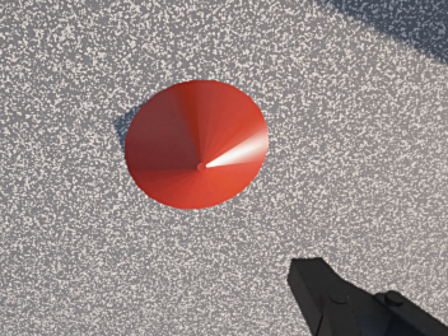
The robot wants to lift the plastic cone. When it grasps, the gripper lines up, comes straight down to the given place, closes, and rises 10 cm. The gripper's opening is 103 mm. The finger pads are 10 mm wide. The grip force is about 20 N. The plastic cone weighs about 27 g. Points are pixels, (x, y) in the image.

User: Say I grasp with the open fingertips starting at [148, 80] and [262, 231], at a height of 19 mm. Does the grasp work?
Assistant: No.
